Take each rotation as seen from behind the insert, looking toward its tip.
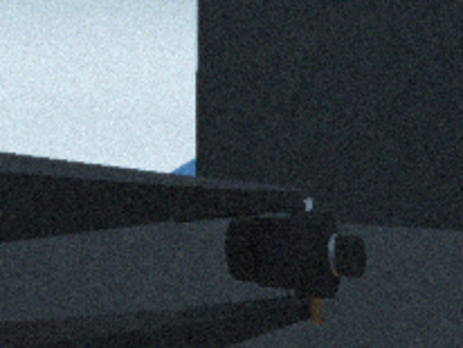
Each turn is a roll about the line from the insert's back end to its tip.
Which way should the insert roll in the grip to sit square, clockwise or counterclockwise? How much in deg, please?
4 degrees clockwise
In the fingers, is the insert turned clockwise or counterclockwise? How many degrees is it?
4 degrees counterclockwise
